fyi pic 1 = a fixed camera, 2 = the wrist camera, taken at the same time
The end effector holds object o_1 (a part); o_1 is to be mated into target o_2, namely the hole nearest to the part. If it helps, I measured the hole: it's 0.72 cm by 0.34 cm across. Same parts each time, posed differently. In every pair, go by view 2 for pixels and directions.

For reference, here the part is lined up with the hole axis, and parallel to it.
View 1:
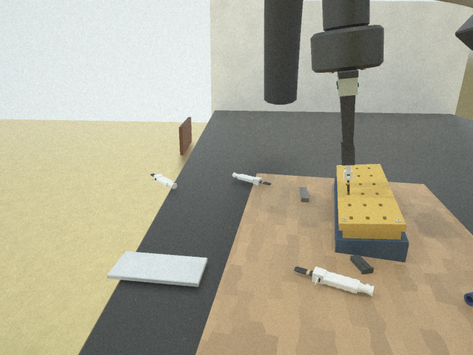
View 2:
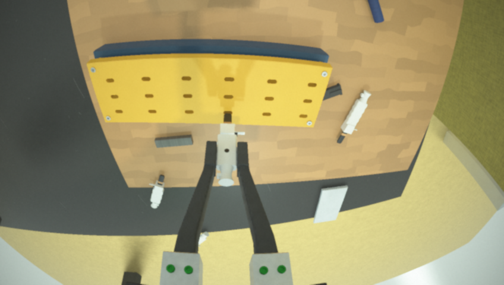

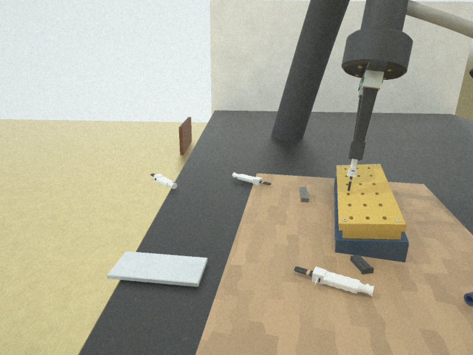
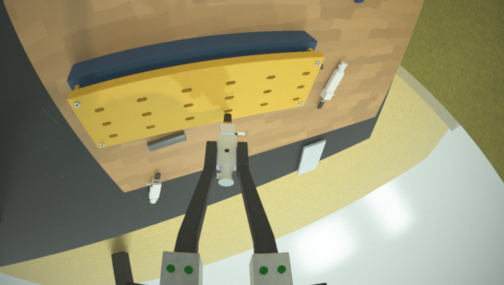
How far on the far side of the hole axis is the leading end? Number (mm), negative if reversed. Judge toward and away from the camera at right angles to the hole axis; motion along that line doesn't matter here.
0
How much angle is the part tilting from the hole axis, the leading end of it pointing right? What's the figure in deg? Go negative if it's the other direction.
14
